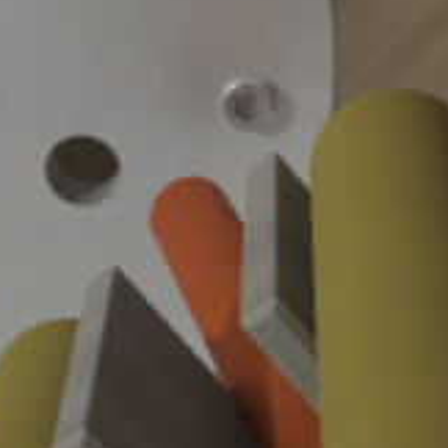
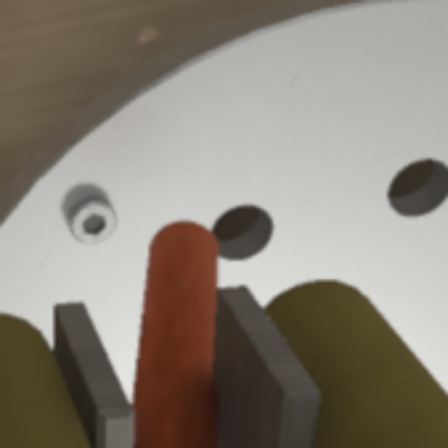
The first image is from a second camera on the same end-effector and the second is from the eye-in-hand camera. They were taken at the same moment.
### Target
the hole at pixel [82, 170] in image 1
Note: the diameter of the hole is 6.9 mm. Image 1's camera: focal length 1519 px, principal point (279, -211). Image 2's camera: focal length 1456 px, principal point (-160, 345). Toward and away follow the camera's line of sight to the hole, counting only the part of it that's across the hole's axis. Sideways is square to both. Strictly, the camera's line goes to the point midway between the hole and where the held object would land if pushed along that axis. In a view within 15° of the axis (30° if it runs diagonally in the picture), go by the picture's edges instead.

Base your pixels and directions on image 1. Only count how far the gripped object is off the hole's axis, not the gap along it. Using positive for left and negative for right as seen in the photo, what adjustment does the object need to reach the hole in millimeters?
+10 mm
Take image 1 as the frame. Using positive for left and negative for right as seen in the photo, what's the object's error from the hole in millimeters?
-10 mm
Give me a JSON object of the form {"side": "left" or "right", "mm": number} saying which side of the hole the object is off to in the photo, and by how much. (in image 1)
{"side": "right", "mm": 10}
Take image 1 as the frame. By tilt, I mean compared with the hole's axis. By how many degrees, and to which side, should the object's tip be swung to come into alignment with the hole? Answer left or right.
15 degrees, right
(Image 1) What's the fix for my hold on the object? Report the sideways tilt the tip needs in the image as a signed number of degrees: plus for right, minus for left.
15°
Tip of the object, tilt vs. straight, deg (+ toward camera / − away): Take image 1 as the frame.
-10°
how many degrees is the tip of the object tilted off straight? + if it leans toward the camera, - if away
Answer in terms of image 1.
-10°
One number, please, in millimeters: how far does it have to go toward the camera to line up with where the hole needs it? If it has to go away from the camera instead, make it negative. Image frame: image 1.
-5 mm
